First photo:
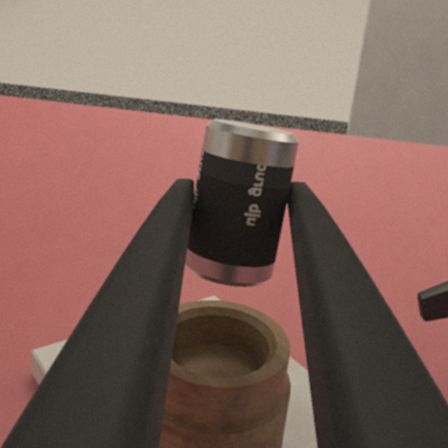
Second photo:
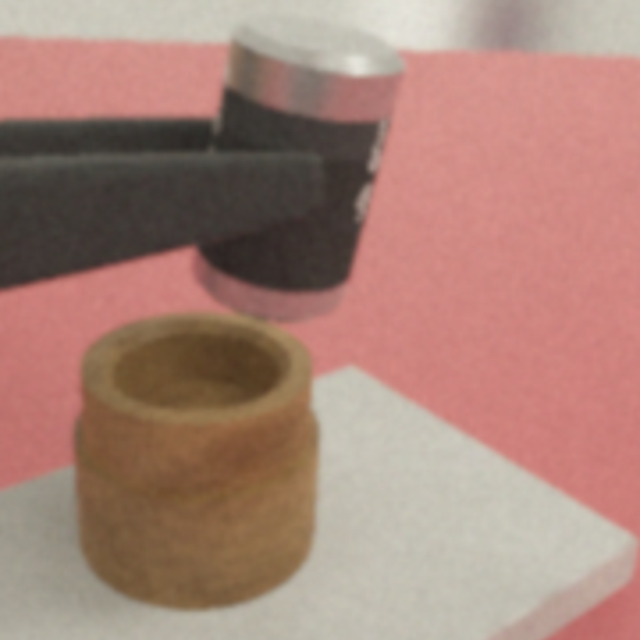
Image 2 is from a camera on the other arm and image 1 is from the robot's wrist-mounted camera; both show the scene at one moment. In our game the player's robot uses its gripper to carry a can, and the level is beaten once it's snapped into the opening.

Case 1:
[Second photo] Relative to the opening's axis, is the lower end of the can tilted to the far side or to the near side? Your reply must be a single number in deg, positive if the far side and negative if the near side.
+5
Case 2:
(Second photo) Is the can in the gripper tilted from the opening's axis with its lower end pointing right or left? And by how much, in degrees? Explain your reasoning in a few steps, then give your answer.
Lower end at (266, 287)
30 mm back along its center line: (300, 129)
If it were straight, that would be at (271, 123)
The difference has a component of 28.5 px right
At about 6.01 px/mm, that's 28.5 / 6.01 = 4.7 mm
Its rear end leans asin(4.7 / 30) = 9° that way, so its lower end points left
So: Left, 9°
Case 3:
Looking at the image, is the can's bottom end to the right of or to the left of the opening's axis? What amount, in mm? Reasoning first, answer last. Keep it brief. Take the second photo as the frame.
Lower end at (266, 287), opening at (197, 360)
Gap along the axis ≈ 15.8 mm
Pushed straight in, it lands at (264, 365)
Its miss has a component of 67.4 px right
Scale that way ≈ 5.36 px/mm
Offset = 67.4 / 5.36 = 12.6 mm
So: Right, 12.6 mm
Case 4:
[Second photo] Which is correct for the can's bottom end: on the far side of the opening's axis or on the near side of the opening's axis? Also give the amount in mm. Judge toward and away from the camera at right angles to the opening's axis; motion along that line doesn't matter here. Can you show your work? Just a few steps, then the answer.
The second photo: lower end at (266, 287), opening at (197, 360)
The first photo: lower end at (227, 272), opening at (218, 338)
Let g be the gap along the axis, d the offset away from the second photo's camera, and s the offset to the right in the second photo
s ≈ 12.6 mm
In the second photo it looks 12.9 mm out along the axis: 0.88 g + 0.47 d - 0.02 s = 12.9
In the first photo it looks 0.5 mm across the axis (right is positive): -1.0 d - 0.08 s = 0.5
Solving: g = 15.8 mm, d = -1.5 mm
So: Near side, 1.5 mm
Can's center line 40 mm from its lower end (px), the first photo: (250, 145)
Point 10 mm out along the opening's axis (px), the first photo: (221, 309)
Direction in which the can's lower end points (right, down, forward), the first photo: [-0.18, 0.97, 0.18]
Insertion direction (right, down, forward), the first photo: [-0.10, 0.93, 0.34]
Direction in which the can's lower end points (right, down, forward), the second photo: [-0.17, 0.89, 0.42]
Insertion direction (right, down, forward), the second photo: [-0.02, 0.94, 0.35]
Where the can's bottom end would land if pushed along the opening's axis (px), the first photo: (222, 315)
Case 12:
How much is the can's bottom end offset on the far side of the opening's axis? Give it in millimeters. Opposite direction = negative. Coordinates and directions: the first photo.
+12.7
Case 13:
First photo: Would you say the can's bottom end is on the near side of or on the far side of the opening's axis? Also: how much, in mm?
Far side, 12.7 mm
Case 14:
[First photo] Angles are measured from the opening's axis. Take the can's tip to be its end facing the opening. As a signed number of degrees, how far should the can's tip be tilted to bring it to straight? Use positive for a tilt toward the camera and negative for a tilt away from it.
-10°
